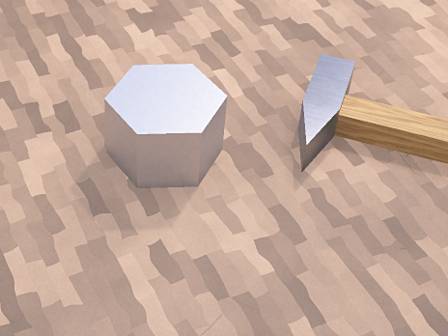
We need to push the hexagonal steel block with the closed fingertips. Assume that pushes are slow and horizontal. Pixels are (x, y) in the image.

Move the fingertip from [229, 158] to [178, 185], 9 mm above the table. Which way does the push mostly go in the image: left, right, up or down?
left

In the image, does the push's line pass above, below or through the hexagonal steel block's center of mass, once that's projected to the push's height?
Below it

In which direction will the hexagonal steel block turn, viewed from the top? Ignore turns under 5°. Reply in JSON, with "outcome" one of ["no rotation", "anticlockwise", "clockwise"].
{"outcome": "clockwise"}
